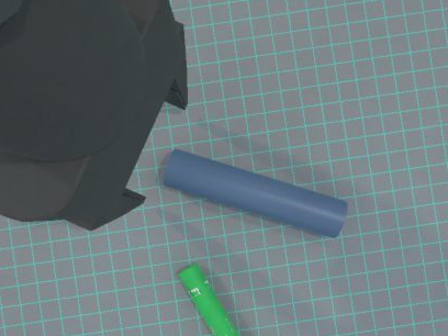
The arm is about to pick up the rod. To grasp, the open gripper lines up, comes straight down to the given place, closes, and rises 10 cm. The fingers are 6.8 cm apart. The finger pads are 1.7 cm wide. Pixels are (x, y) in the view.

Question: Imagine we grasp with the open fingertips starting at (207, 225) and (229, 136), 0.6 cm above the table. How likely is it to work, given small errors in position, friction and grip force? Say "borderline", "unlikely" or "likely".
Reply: likely
